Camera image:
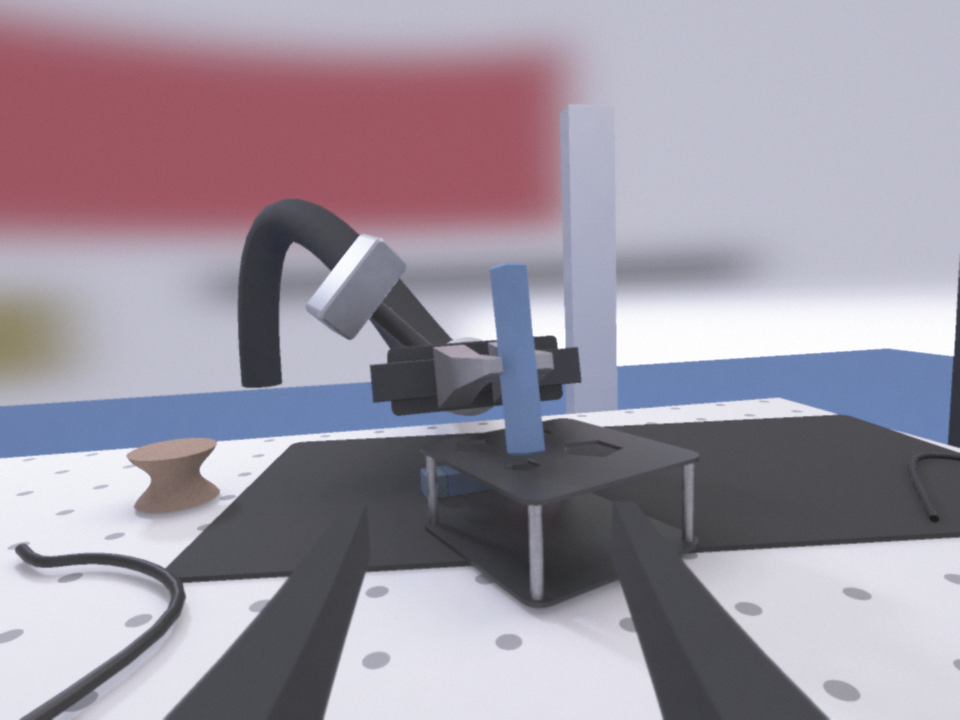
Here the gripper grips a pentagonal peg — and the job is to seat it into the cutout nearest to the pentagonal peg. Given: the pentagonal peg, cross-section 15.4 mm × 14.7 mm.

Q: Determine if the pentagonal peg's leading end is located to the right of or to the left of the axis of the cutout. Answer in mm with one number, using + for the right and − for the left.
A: 2
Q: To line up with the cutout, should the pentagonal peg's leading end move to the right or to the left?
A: Left
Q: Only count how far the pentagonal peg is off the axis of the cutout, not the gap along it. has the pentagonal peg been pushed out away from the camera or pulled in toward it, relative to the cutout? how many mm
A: pulled in toward the camera, 4 mm
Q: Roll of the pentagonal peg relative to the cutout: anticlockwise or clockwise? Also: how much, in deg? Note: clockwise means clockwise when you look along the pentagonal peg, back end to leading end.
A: Clockwise, 21 degrees
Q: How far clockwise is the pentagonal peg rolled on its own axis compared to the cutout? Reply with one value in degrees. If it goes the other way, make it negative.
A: 21
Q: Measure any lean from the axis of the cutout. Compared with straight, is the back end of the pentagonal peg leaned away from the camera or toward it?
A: Away from the camera
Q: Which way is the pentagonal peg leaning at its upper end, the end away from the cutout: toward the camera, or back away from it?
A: Back away from it
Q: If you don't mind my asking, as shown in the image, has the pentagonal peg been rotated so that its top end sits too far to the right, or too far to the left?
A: Its top end sits 4° too far to the left.
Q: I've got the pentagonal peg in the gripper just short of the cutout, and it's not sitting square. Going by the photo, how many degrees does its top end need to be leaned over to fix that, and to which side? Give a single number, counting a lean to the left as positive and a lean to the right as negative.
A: -4°
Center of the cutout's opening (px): (521, 464)
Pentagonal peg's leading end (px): (526, 453)
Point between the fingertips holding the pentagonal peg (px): (519, 363)
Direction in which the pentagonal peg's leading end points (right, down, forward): [0.10, 0.99, -0.05]
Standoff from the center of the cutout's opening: 6 mm
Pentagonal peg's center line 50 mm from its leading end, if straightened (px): (523, 333)
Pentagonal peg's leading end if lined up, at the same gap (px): (521, 451)
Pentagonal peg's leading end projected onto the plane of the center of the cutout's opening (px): (527, 467)
